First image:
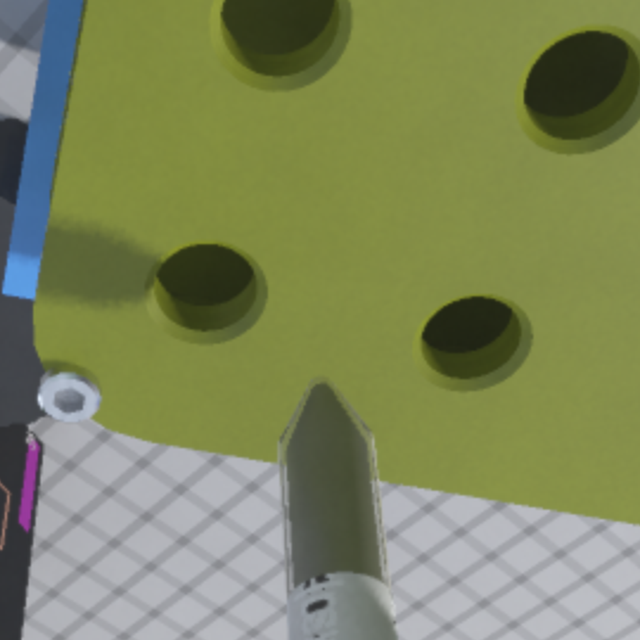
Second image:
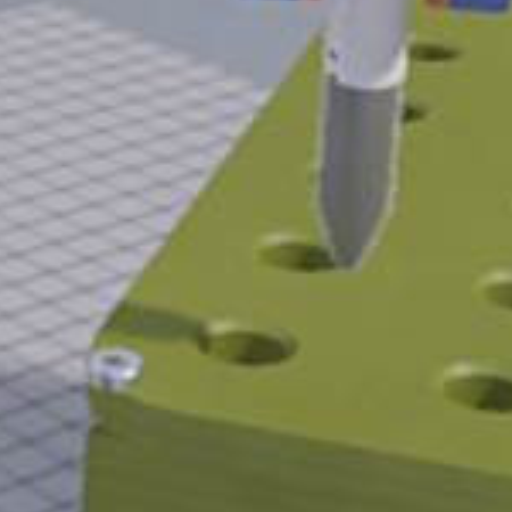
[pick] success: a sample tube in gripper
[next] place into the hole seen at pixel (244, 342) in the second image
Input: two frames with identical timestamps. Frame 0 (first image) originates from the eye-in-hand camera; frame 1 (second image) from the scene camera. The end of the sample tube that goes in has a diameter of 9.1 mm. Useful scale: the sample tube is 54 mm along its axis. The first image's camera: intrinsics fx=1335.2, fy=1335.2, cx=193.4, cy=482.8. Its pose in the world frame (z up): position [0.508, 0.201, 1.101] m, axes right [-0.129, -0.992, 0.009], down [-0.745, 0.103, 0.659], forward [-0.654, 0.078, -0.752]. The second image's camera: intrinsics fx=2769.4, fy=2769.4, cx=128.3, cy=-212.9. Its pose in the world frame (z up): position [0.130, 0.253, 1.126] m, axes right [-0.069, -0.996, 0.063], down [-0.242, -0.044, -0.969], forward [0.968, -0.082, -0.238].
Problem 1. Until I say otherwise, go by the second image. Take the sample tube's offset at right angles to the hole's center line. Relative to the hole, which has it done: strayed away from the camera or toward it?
toward

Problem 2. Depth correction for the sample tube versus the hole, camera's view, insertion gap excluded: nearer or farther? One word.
farther

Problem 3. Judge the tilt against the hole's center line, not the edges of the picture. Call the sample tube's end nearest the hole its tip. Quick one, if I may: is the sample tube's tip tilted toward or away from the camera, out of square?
Away

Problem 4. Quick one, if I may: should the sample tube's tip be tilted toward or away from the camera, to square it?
Toward

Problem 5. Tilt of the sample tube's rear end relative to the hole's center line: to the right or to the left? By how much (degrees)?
0°
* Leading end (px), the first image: x=320, y=384
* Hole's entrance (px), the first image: x=205, y=294
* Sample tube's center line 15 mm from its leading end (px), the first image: x=330, y=501
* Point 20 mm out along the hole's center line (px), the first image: x=209, y=413
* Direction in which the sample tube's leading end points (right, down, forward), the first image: [0.00, -0.76, 0.65]
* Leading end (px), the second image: x=346, y=270
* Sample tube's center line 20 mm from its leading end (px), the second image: x=359, y=119
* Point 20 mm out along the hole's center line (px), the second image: x=257, y=185
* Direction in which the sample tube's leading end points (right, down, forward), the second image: [-0.04, 0.93, 0.38]
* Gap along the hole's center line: 11.6 mm
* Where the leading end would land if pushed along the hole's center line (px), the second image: x=338, y=361
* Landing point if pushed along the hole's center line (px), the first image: x=311, y=317
